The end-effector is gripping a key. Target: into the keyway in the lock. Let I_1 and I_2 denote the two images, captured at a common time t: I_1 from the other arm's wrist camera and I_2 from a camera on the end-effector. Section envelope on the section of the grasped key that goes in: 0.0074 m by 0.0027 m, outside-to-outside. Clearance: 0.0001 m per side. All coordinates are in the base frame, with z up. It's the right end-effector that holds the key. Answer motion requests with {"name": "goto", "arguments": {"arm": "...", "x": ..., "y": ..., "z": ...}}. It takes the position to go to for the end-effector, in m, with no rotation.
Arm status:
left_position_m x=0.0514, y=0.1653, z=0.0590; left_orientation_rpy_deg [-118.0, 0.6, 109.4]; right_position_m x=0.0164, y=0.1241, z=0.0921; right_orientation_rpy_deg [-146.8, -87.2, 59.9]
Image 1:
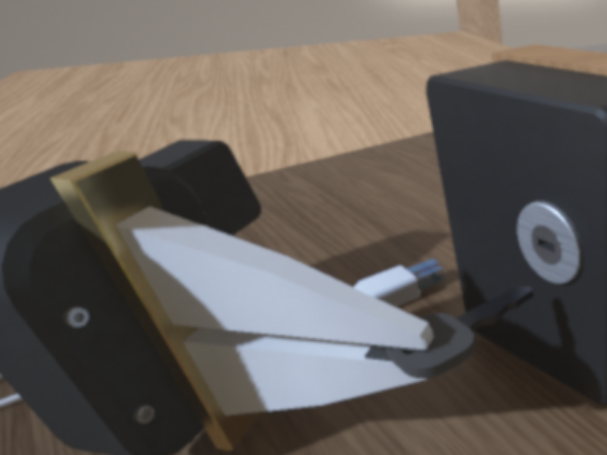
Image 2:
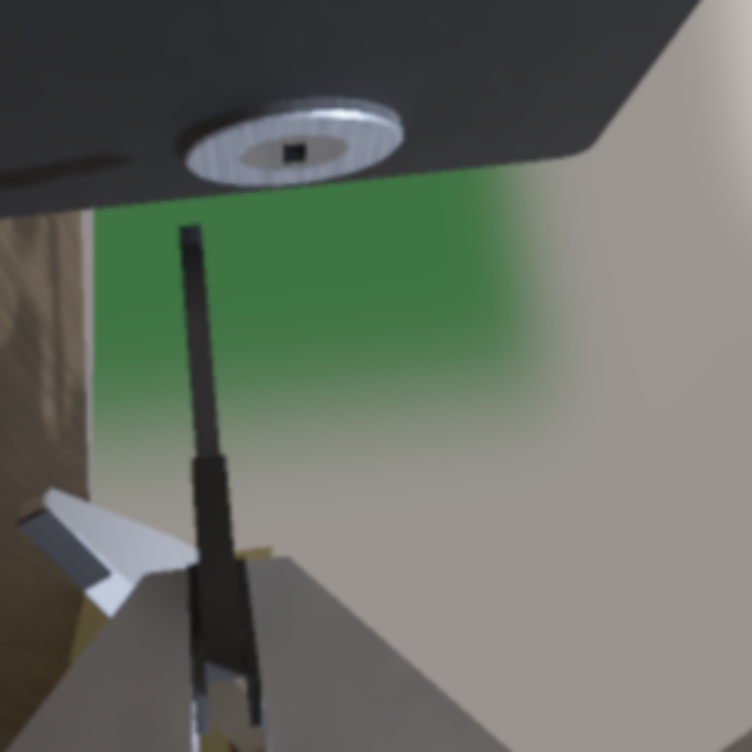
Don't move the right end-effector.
{"name": "goto", "arguments": {"arm": "right", "x": 0.0164, "y": 0.1241, "z": 0.0921}}

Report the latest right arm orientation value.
[-146.8, -87.2, 59.9]
